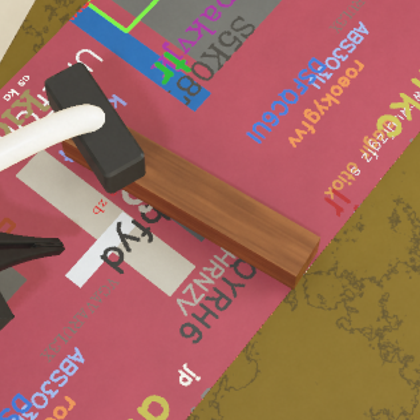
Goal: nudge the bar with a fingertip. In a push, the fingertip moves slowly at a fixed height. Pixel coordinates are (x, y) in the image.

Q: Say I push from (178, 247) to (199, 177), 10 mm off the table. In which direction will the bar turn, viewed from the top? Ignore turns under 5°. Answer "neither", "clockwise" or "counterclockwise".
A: counterclockwise
